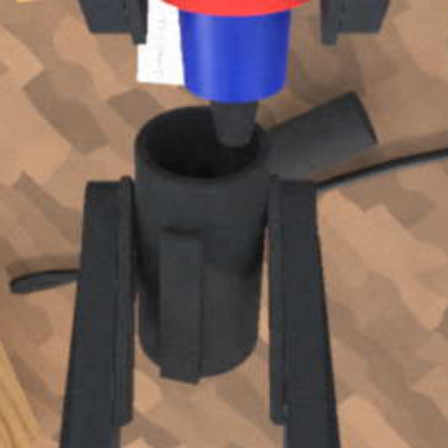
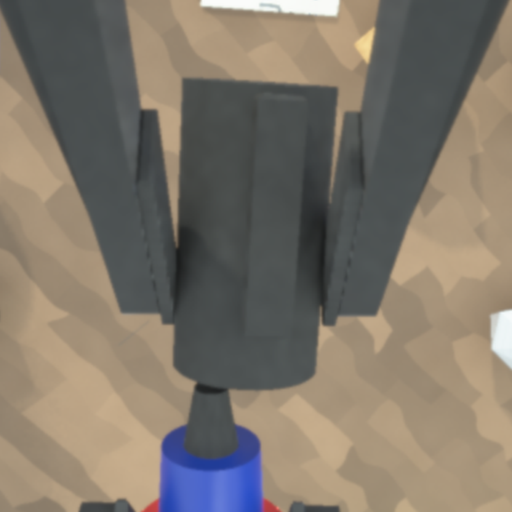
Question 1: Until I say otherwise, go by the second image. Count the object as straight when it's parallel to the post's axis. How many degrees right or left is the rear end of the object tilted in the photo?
2° right.
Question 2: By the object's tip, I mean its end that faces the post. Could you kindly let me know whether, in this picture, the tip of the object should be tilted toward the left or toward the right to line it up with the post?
The tip should be tilted toward the right.
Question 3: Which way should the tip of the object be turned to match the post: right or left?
Right
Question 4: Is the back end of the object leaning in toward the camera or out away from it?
away
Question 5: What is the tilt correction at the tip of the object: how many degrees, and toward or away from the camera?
8° away from the camera
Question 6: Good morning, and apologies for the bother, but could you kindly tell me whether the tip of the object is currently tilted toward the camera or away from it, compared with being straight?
Toward
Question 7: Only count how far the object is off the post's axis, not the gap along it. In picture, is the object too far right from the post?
Yes
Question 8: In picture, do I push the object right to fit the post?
No
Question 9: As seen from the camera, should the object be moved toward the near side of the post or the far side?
near
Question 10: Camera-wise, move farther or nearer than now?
Nearer
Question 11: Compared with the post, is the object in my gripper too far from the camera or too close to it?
It's too far from the camera.
